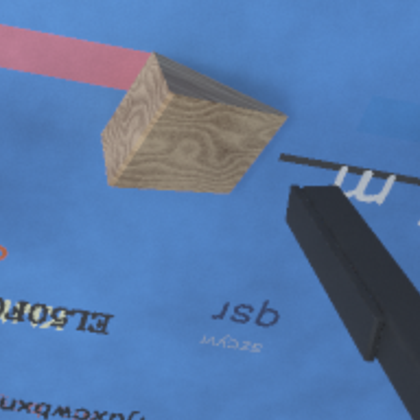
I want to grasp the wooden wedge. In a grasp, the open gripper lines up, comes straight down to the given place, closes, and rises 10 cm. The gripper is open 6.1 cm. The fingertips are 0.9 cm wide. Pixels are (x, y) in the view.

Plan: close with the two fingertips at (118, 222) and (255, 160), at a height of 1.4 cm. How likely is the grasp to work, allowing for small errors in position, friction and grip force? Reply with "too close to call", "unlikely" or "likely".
unlikely
